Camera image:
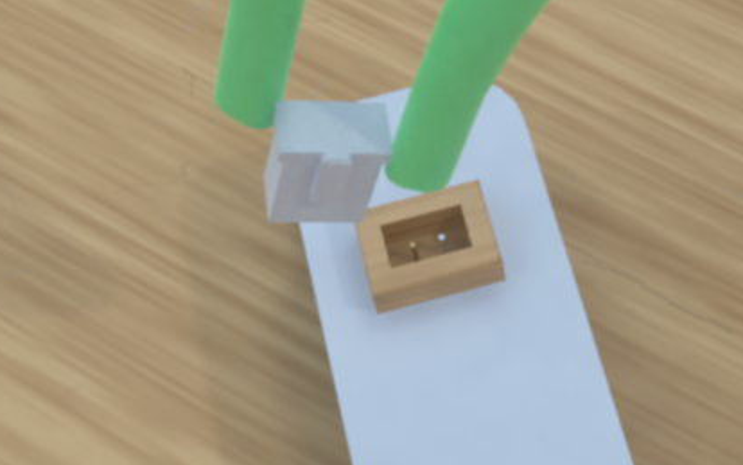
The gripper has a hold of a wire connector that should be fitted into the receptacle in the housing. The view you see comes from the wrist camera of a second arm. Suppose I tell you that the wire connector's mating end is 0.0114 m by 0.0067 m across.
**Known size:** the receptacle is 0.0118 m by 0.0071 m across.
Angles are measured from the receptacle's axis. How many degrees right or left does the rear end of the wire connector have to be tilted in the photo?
20° left.
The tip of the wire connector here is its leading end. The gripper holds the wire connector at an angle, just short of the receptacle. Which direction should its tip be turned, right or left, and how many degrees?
Right, 20 degrees
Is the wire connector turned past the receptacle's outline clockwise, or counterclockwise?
clockwise
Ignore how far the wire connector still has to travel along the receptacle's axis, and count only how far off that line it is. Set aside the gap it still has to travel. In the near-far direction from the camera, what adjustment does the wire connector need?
Move it farther from the camera.
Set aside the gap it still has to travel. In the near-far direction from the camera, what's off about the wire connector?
It's too near the camera.
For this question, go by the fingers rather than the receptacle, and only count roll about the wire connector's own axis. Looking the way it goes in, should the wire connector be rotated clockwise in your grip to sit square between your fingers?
Yes
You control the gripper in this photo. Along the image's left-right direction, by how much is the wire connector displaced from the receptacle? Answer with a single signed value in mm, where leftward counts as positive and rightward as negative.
+12.6 mm
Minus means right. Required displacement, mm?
-12.6 mm
